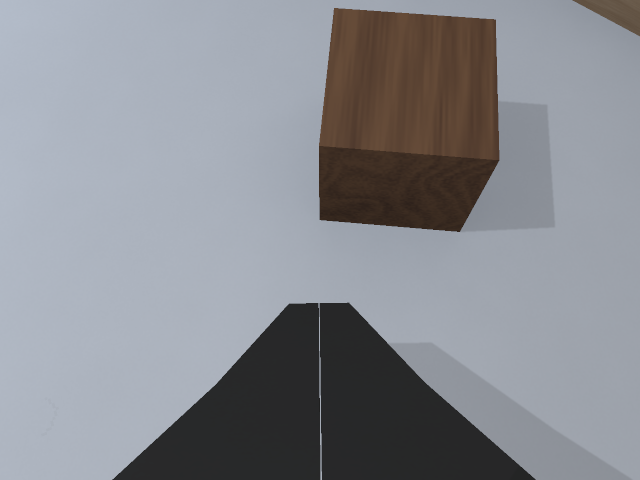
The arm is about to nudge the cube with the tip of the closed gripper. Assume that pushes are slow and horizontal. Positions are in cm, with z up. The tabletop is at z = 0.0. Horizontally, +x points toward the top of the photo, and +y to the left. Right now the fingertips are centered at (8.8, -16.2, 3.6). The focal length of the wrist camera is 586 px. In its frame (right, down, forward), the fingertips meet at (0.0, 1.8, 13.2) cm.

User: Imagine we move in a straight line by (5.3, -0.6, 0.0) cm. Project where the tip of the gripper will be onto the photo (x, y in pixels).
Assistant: (341, 119)

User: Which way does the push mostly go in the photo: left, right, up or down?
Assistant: up

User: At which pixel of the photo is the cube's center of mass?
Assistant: (401, 127)

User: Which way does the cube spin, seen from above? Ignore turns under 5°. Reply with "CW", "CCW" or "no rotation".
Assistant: CW
